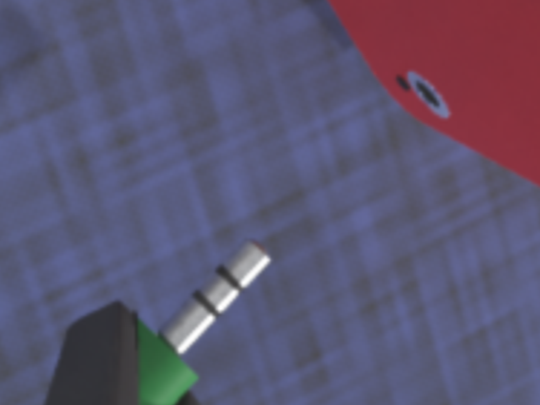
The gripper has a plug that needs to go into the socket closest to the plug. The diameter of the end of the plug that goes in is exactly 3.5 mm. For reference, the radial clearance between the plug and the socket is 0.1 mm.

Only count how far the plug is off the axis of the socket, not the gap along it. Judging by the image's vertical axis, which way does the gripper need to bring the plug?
Up
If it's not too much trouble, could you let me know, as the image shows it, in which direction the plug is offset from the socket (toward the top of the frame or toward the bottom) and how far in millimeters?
Toward the bottom of the frame, 1 mm
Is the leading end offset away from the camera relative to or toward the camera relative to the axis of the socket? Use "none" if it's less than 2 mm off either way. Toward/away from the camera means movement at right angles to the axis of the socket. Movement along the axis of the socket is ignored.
none
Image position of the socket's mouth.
(428, 94)
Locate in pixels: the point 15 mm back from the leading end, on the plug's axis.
(160, 352)
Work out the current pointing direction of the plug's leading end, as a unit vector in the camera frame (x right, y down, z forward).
[0.70, -0.70, 0.14]
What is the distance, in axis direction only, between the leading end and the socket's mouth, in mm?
24 mm
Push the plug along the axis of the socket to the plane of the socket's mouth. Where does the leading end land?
(433, 97)
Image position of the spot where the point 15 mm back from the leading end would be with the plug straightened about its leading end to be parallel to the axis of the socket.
(150, 341)
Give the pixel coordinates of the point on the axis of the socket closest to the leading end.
(256, 242)
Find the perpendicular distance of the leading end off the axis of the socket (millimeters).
1 mm
